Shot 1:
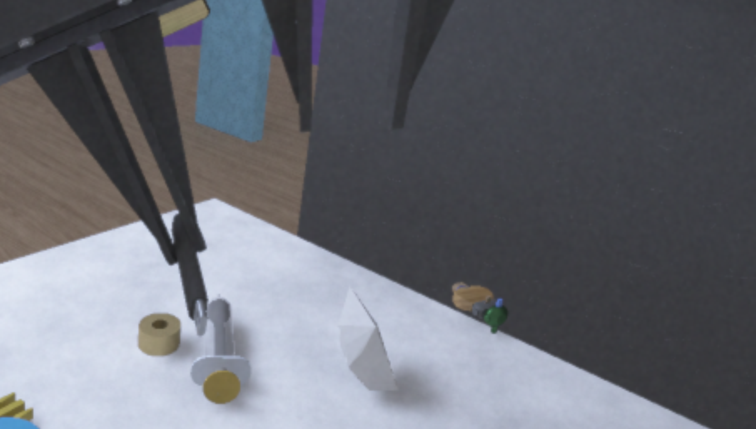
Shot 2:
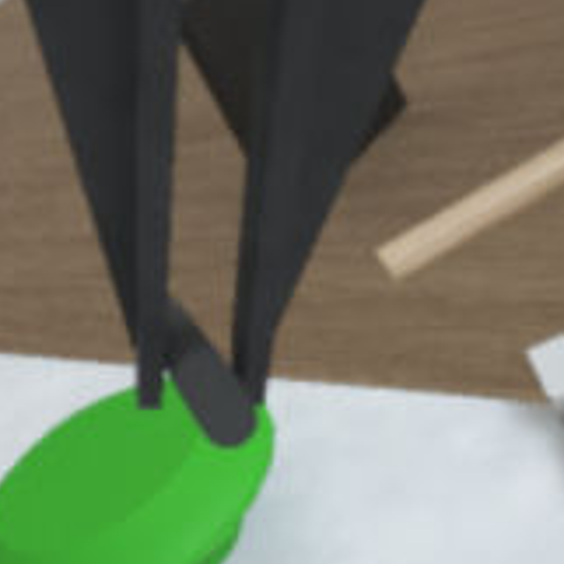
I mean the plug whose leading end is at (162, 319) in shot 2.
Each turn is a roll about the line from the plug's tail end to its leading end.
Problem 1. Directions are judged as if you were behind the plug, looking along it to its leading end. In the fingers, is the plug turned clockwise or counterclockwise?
counterclockwise
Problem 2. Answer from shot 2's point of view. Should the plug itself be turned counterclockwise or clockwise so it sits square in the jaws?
clockwise
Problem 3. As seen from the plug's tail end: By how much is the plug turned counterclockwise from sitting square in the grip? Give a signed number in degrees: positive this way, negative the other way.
+30
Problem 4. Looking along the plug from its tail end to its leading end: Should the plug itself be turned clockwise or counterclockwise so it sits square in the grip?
clockwise
